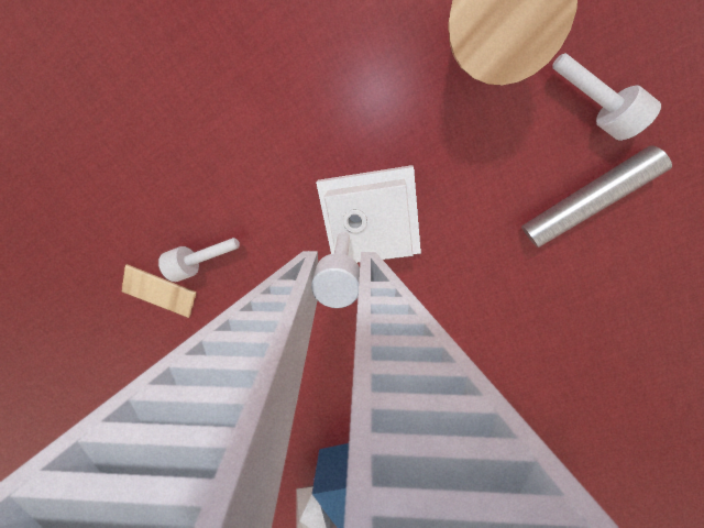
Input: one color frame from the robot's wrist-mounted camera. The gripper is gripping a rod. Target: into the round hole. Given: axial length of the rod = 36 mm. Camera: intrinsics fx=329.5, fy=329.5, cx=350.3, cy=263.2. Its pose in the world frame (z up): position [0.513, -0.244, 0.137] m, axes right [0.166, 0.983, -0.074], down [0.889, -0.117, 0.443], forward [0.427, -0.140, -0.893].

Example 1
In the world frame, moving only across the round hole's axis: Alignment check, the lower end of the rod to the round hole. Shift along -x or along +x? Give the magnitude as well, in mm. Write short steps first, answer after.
Move right ≈ 3.0 mm, along [0.37, 0.93, 0.00]
Move farther from the camera ≈ -6.4 mm, along [0.93, -0.37, 0.00]
x: 3.0 × 0.37 + -6.4 × 0.93 = -4.8 mm
=> 4.8 mm -x

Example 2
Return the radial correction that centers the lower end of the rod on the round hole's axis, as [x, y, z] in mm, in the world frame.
[-4.9, 5.1, 0.0]

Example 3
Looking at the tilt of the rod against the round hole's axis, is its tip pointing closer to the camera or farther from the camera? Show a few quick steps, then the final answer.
Tip at [343, 236]
30 mm back along its center line: [337, 278]
If it were straight, that would be at [334, 272]
The difference has a component of 5.5 px farther from the camera
At about 2.8 px/mm, that's 5.5 / 2.8 = 2.0 mm
Its tail end leans asin(2.0 / 30) = 4° that way, so its tip points closer to the camera
=> closer

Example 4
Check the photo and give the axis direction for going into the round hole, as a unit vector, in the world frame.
[0.00, 0.00, -1.00]

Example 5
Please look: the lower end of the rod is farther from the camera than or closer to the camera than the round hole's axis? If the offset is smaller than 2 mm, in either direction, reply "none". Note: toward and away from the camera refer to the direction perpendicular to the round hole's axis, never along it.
farther

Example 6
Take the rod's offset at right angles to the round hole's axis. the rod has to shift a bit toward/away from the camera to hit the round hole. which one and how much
toward, 6.4 mm

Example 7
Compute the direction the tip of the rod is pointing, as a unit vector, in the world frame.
[-0.07, -0.01, -1.00]

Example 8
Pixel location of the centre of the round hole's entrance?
[354, 222]

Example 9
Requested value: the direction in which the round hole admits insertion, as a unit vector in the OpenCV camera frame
[0.07, -0.44, 0.89]

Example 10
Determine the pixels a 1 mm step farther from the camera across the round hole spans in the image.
2.5

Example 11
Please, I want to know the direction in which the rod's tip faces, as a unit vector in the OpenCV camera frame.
[0.05, -0.51, 0.86]

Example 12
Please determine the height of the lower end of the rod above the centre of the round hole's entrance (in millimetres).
1.3

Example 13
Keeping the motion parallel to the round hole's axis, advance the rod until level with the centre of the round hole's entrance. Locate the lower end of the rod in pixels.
[344, 235]
